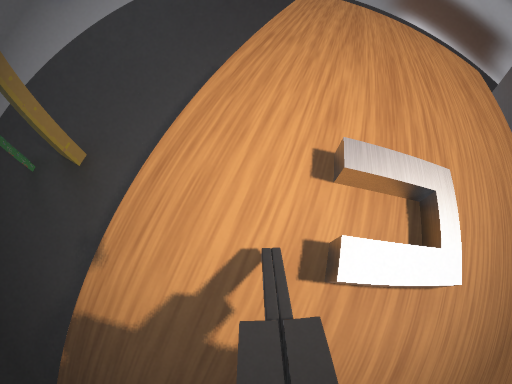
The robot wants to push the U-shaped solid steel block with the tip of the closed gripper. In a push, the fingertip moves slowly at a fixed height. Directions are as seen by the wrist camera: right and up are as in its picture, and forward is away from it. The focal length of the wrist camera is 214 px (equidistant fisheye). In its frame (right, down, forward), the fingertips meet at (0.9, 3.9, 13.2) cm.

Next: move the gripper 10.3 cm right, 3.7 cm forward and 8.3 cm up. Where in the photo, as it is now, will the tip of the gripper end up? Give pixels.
(379, 143)

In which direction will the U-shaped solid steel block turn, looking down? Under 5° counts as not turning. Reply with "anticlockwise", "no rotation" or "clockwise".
clockwise

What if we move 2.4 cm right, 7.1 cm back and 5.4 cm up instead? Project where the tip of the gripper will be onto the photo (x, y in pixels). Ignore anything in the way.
(362, 142)

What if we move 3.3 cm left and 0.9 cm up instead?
(218, 239)

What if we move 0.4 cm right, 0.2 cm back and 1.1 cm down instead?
(276, 269)

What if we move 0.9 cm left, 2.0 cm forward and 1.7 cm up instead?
(256, 223)

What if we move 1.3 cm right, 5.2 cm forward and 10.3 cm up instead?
(281, 120)
